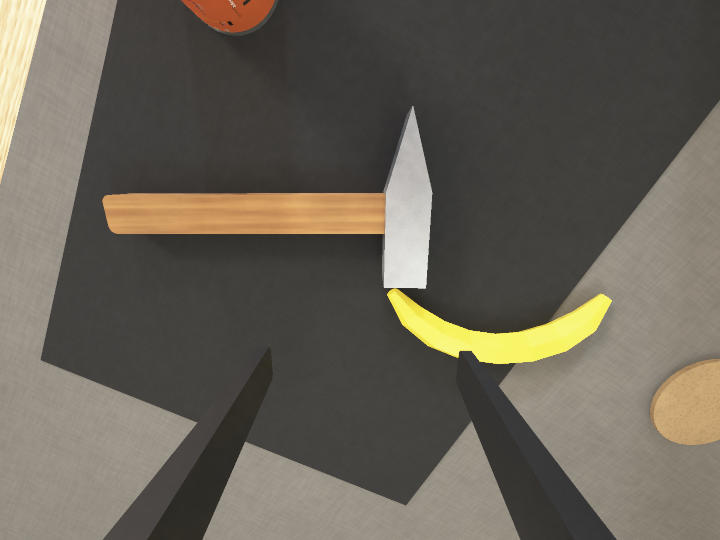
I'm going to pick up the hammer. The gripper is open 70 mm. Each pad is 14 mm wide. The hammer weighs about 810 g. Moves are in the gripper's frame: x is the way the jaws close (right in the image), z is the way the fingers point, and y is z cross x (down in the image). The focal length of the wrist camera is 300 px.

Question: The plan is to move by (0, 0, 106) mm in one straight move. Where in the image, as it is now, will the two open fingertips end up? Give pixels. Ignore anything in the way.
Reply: (316, 275) and (414, 276)

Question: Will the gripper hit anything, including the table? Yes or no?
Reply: No

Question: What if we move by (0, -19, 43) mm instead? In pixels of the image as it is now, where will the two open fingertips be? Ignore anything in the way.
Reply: (294, 276) and (436, 278)

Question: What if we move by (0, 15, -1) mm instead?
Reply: (273, 395) and (454, 399)

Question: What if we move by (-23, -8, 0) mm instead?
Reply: (209, 341) and (397, 344)
